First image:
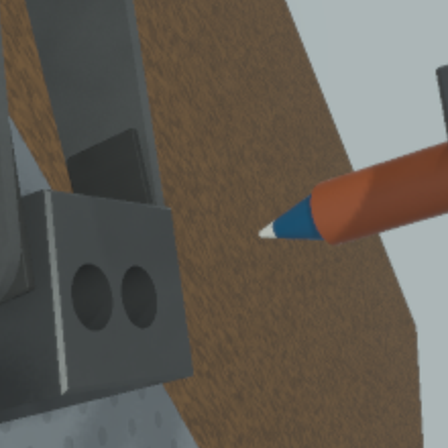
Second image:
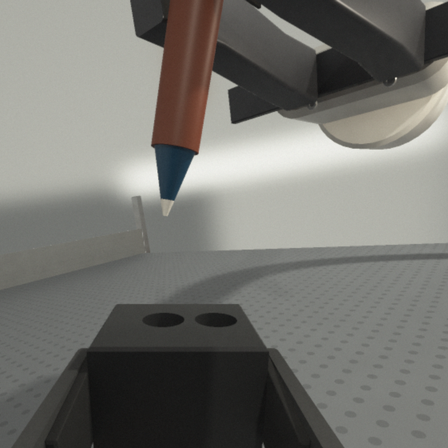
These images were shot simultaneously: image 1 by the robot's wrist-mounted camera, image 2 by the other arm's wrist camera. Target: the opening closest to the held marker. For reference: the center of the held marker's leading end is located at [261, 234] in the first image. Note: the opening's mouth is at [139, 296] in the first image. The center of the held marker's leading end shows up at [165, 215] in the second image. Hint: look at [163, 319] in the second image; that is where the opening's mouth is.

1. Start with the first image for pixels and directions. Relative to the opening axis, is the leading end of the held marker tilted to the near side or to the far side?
Far side
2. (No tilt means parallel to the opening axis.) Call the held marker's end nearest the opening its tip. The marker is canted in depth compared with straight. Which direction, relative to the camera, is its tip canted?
Away from the camera
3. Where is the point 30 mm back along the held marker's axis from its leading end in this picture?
[396, 192]
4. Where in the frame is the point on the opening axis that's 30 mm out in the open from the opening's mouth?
[272, 259]
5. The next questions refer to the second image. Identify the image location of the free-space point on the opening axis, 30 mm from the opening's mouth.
[162, 211]
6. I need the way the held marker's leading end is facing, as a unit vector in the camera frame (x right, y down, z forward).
[-0.16, 0.96, 0.22]
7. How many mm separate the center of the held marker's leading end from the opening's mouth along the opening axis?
29 mm
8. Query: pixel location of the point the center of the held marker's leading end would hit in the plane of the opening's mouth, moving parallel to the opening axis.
[166, 325]
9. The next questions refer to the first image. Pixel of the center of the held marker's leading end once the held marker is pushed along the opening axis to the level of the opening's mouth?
[133, 271]
